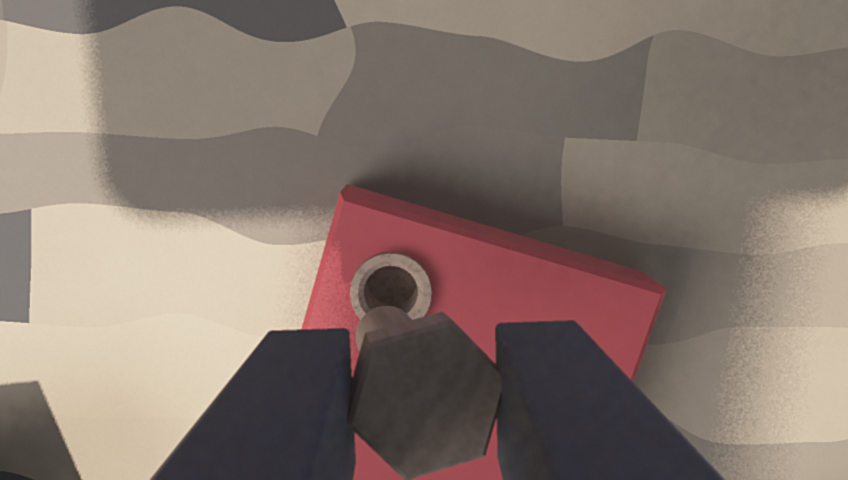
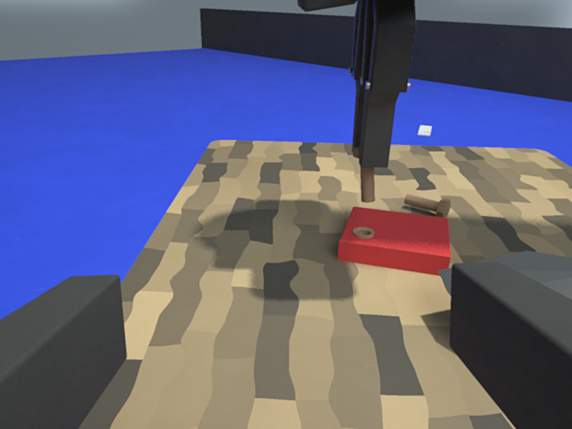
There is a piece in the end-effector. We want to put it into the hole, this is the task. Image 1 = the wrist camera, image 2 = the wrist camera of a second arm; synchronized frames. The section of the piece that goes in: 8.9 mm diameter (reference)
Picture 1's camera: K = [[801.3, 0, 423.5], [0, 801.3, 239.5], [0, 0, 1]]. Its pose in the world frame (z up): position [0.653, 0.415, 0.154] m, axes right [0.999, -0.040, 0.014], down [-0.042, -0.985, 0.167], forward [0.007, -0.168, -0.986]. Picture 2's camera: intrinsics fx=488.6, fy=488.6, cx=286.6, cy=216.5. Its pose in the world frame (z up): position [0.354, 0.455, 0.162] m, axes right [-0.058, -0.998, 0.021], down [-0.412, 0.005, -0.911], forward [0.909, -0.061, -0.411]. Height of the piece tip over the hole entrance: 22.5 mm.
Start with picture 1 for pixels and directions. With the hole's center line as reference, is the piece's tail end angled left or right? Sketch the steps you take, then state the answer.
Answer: Leading end at (385, 335)
30 mm back along its center line: (420, 388)
If it were straight, that would be at (377, 412)
The difference has a component of 43.9 px right
At about 9.03 px/mm, that's 43.9 / 9.03 = 4.9 mm
Its tail end leans asin(4.9 / 30) = 9° that way, so its leading end points left
So: right

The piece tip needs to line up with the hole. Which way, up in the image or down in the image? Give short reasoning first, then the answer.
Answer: Leading end at (385, 335), hole at (390, 293)
Gap along the axis ≈ 22.5 mm
Pushed straight in, it lands at (390, 299)
Its miss has a component of 5.4 px down in the image
Scale that way ≈ 5.56 px/mm
Offset = 5.4 / 5.56 = 1.0 mm
So: up

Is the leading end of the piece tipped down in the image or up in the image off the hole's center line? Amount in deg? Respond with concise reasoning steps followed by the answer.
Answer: Leading end at (385, 335)
30 mm back along its center line: (420, 388)
If it were straight, that would be at (377, 412)
The difference has a component of 22.5 px up in the image
At about 8.6 px/mm, that's 22.5 / 8.6 = 2.6 mm
Its tail end leans asin(2.6 / 30) = 5° that way, so its leading end points down in the image
So: 5° down

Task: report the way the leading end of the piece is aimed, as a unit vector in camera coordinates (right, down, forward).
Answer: [-0.18, -0.08, 0.98]

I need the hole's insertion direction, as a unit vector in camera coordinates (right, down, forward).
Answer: [-0.01, -0.17, 0.99]

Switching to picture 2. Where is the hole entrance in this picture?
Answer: (363, 231)

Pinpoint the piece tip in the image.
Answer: (368, 201)

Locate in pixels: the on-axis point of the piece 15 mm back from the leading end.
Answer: (367, 178)

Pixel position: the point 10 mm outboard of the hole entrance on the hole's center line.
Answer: (364, 218)

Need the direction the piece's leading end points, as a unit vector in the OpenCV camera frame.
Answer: [0.07, 0.96, 0.26]

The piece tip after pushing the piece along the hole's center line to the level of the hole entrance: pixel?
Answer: (365, 231)

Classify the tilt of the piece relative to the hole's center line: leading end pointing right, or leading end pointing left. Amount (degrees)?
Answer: 7° right

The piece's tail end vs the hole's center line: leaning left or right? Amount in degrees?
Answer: 7° left
